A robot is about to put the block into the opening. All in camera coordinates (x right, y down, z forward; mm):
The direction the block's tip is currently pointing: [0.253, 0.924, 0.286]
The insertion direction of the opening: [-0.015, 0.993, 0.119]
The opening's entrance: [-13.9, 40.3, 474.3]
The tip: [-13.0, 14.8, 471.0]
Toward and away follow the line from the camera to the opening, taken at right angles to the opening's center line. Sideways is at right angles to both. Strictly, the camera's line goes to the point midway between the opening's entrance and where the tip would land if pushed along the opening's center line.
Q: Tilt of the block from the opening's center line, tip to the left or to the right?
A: Right
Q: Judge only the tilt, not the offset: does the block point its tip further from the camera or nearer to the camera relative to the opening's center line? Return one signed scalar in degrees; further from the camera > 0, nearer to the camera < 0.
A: 10
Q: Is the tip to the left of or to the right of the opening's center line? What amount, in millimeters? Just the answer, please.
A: 0.5 mm right
